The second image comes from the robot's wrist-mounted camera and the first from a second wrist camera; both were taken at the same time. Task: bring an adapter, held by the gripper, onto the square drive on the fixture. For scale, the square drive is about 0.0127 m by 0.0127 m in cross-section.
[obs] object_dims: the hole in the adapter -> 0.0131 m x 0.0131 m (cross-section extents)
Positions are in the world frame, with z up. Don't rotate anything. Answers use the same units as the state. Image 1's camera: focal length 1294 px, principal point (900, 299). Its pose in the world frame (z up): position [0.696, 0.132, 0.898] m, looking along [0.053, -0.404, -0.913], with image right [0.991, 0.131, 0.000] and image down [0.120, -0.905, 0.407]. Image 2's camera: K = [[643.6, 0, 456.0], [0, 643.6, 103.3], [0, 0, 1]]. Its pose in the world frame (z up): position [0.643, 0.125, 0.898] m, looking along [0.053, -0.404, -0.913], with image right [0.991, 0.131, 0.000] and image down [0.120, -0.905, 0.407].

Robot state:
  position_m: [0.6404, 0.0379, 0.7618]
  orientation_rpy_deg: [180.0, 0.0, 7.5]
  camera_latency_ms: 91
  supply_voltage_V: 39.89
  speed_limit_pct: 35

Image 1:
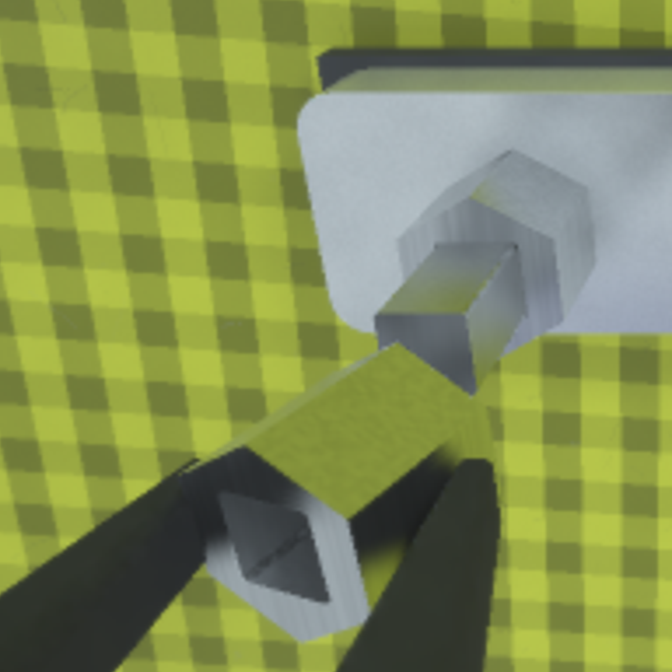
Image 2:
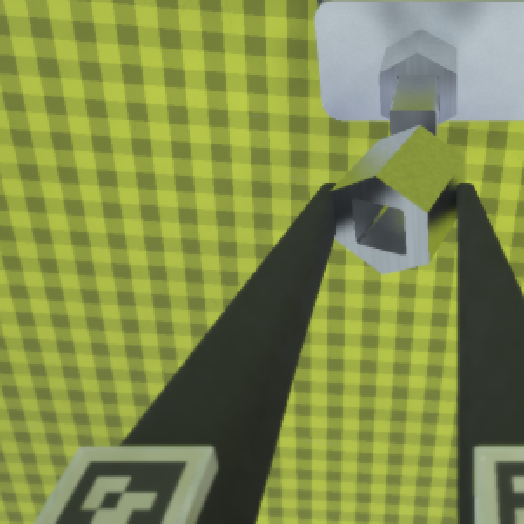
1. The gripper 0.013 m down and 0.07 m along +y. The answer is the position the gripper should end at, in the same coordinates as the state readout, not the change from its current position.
[0.6404, 0.1079, 0.7488]
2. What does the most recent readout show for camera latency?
91 ms
